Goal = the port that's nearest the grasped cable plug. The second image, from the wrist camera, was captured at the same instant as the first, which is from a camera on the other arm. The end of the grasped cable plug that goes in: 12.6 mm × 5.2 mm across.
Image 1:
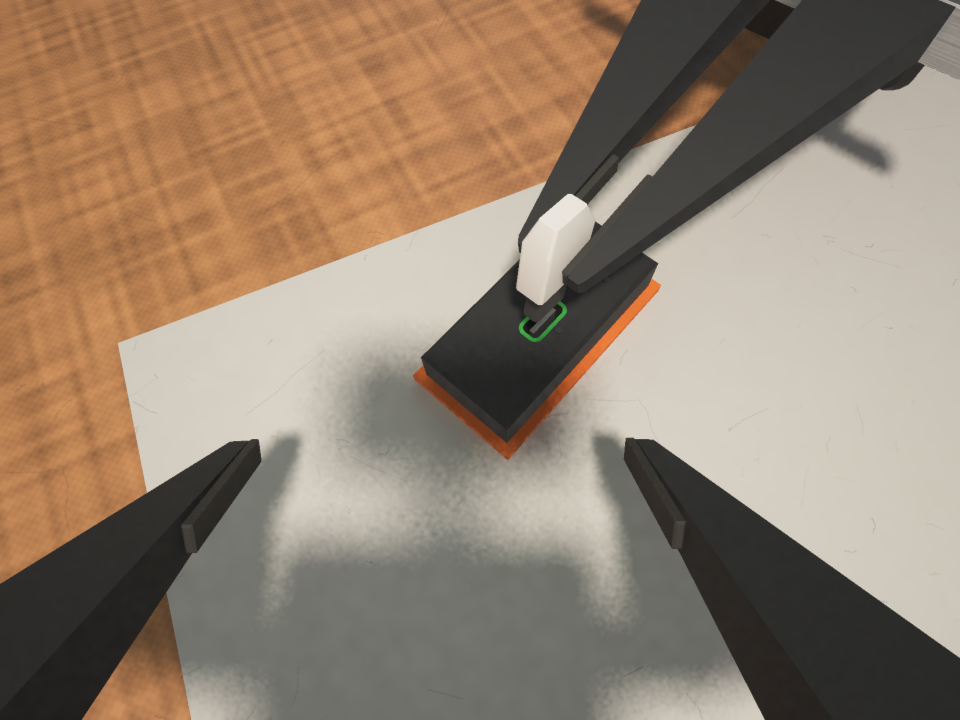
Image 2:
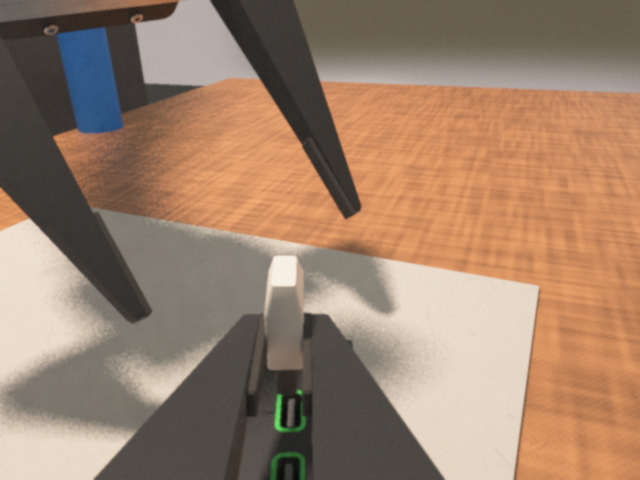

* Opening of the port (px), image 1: (542,318)
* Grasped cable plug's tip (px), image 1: (543,304)
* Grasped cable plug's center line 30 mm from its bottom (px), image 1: (560,226)
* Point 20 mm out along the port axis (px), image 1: (547,282)
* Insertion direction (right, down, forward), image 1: [0.04, 0.40, 0.92]
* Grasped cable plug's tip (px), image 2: (287,376)
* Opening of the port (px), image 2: (290,410)
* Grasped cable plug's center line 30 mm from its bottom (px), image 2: (284,286)
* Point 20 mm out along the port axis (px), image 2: (287,349)
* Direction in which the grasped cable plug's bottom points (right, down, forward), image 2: [-0.01, 0.83, 0.55]
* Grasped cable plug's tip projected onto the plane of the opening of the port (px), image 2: (289,407)
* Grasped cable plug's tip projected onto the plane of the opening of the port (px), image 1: (541,322)

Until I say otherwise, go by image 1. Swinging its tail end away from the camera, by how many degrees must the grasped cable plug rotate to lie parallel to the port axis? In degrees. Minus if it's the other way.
-7

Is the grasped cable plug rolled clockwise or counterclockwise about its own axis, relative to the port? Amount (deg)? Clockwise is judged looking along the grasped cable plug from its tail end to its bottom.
0°

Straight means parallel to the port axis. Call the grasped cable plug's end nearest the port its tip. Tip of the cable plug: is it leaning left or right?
Left.

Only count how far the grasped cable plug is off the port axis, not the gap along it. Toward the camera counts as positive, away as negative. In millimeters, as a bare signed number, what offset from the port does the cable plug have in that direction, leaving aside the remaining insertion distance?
1.1
